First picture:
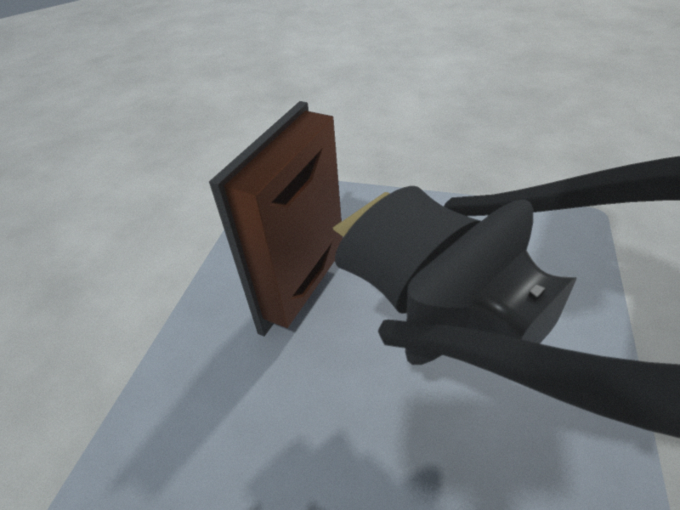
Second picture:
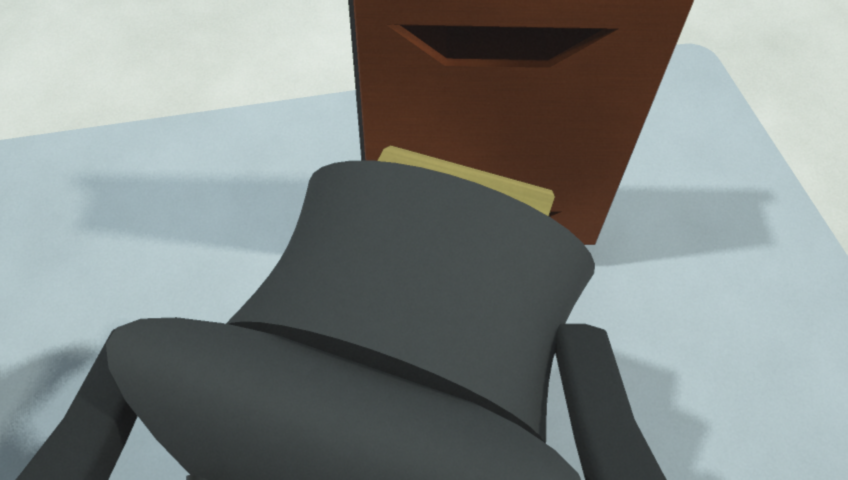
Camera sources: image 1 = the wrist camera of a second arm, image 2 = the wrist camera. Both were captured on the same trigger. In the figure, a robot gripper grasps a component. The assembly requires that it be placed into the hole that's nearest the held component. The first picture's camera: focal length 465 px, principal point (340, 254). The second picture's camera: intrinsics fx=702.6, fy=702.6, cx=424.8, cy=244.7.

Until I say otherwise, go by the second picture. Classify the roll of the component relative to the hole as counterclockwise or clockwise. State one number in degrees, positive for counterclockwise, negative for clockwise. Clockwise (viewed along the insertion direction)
+1
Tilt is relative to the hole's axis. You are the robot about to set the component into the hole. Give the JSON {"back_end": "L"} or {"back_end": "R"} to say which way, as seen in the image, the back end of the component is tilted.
{"back_end": "L"}
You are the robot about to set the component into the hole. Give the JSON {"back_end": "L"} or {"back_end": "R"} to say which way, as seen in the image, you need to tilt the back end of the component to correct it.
{"back_end": "R"}
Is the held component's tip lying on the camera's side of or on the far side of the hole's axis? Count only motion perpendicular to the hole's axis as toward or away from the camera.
camera's side
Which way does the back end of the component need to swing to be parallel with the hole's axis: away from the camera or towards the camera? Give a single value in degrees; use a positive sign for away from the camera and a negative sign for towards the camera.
+3
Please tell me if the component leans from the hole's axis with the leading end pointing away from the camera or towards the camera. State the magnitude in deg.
away, 3°
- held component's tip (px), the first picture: (359, 213)
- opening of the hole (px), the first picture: (299, 184)
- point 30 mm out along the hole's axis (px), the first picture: (361, 201)
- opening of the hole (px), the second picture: (500, 47)
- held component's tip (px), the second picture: (468, 175)
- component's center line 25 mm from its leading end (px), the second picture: (417, 295)
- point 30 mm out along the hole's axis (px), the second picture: (510, 164)
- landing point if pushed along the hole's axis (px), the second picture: (463, 46)
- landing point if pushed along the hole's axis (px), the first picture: (290, 193)
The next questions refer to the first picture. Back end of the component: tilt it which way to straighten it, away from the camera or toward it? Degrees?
Away from the camera, 15°
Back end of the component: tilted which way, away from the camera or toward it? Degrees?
Toward the camera, 15°
